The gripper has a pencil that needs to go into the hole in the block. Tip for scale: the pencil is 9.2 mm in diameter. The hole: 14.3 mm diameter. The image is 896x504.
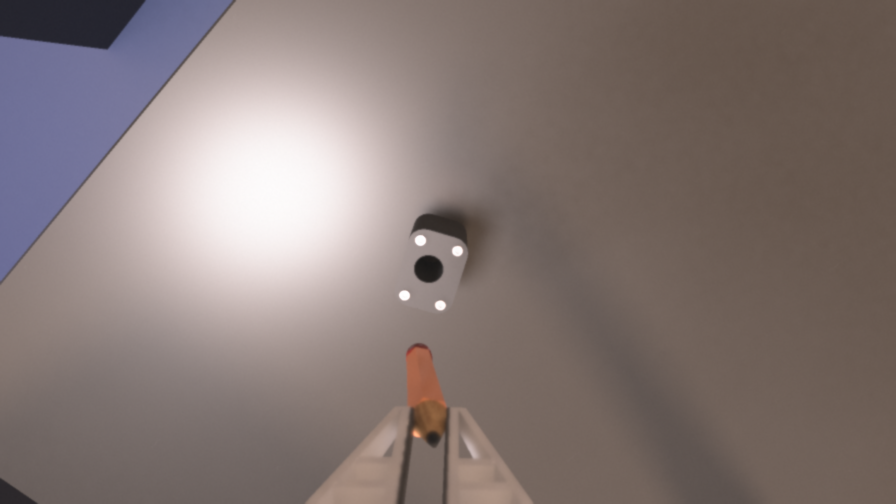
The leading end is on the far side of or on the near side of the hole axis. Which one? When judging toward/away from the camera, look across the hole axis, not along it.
Far side

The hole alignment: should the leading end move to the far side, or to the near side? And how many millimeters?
Near side, 10.8 mm

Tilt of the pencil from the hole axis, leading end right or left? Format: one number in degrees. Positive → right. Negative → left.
-3

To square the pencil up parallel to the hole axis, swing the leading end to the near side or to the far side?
Near side

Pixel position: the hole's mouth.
[428, 269]

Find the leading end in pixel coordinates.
[418, 355]

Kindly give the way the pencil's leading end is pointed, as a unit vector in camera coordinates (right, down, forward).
[-0.09, 0.03, 1.00]

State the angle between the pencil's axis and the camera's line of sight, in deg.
9°

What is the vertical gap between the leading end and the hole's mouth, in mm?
63.8 mm

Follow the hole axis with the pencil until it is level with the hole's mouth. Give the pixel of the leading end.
[428, 290]

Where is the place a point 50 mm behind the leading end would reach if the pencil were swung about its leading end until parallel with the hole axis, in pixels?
[404, 446]

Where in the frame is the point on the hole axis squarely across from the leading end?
[418, 327]
